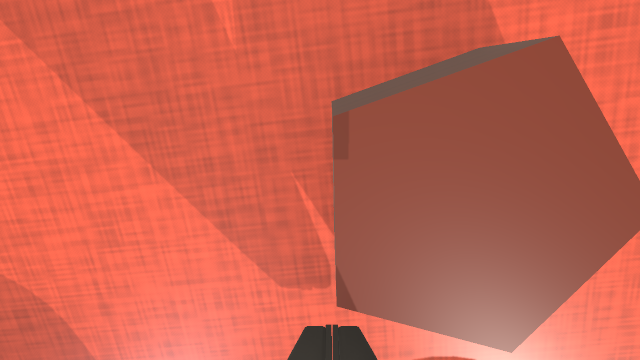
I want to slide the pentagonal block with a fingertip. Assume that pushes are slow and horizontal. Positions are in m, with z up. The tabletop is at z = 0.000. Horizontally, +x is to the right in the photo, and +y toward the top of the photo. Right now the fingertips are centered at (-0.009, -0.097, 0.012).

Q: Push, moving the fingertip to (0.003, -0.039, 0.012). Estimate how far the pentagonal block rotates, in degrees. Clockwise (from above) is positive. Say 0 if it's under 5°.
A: 24
